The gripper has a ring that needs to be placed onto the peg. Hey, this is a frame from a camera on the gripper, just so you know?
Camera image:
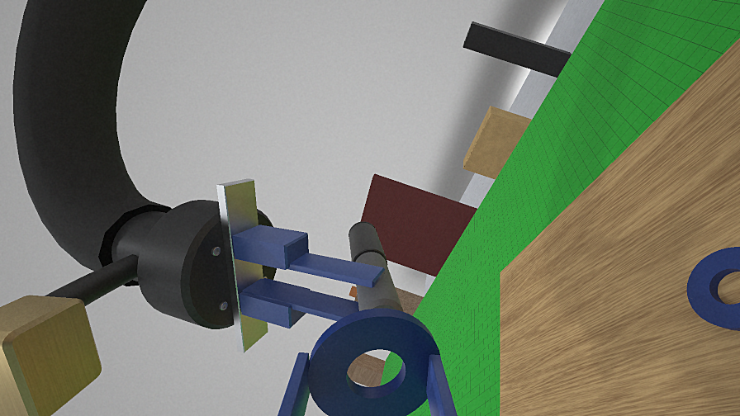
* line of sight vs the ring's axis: 43°

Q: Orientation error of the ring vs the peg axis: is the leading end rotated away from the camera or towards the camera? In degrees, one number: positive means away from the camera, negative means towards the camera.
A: 0

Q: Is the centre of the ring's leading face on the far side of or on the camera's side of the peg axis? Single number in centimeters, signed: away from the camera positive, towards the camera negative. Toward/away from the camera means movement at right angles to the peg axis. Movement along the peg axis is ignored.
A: -0.3

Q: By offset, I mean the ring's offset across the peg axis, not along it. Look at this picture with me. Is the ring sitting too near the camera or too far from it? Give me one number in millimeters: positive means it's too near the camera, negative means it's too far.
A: +3 mm
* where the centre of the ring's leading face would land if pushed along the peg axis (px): [367, 318]
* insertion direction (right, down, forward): [-0.12, -0.29, 0.95]
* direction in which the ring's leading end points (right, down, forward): [-0.14, -0.29, 0.95]

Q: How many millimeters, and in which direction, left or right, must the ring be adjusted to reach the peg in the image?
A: 7 mm, right
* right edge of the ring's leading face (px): [436, 348]
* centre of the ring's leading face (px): [374, 364]
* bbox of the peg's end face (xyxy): [365, 304, 400, 335]
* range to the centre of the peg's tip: 14.7 cm
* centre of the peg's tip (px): [383, 320]
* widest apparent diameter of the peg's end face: 36 px
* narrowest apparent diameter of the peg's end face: 30 px
